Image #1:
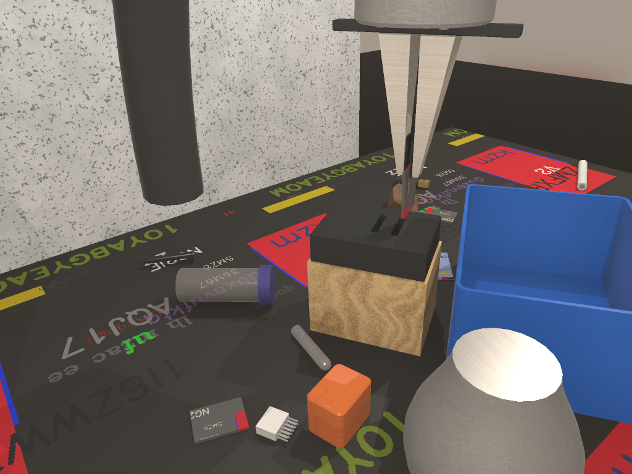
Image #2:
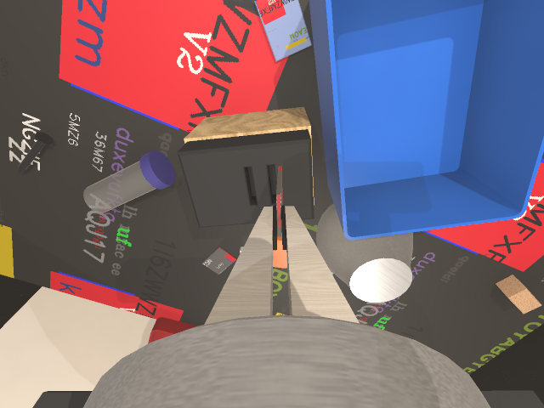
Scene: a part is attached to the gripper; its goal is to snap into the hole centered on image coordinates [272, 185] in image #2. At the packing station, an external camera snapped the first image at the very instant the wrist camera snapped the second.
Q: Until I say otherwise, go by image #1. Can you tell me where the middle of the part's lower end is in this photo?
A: [408, 210]
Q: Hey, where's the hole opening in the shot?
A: [398, 225]
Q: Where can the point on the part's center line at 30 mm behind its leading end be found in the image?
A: [409, 169]
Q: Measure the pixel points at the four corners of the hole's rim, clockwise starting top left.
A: [399, 217], [405, 217], [396, 235], [390, 234]
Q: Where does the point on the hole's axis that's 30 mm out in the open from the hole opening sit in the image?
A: [400, 184]
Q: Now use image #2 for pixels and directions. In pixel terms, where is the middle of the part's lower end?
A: [280, 185]
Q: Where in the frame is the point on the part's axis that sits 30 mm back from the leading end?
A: [278, 214]
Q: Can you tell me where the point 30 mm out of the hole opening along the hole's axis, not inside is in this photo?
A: [271, 210]
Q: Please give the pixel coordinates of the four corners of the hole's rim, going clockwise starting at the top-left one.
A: [266, 165], [273, 165], [278, 203], [271, 204]
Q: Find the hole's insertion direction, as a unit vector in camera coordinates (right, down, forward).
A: [0.03, -0.50, 0.87]
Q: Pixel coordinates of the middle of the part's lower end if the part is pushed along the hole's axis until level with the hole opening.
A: [280, 178]
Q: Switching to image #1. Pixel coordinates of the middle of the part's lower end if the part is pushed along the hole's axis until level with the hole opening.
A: [407, 224]
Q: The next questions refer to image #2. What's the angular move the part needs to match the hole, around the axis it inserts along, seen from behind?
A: 5 degrees counterclockwise
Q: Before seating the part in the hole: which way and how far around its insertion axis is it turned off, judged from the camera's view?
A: clockwise 5°
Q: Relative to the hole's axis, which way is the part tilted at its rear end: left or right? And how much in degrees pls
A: left, 1°
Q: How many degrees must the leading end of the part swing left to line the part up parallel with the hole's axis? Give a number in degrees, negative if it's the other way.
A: 1
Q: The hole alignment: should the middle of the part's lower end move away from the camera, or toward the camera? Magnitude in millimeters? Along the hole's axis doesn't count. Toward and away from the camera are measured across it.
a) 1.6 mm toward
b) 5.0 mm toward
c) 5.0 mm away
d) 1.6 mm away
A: c
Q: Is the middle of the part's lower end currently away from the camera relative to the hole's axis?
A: no
